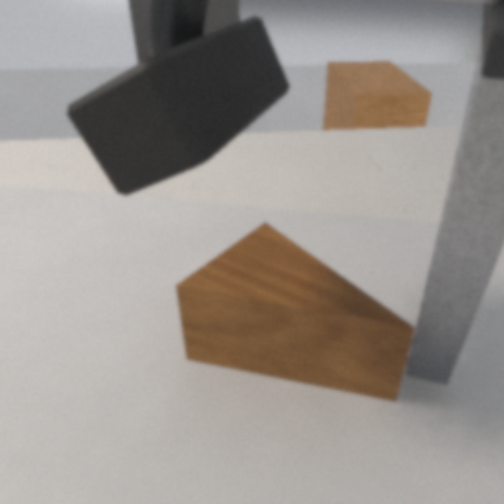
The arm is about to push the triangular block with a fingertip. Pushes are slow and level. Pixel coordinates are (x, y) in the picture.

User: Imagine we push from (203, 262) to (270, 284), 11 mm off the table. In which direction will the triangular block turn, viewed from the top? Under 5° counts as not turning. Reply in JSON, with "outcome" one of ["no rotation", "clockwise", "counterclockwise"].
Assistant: {"outcome": "clockwise"}
